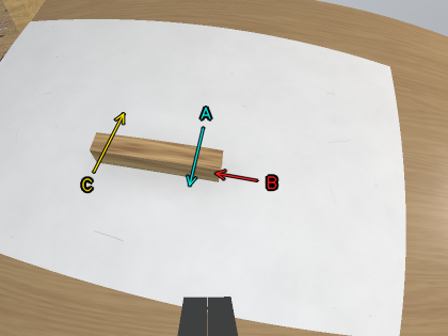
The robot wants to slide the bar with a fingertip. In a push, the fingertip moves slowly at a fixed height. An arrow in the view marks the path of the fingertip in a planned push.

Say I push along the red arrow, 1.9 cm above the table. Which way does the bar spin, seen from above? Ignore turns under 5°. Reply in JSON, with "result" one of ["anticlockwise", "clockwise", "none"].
{"result": "none"}
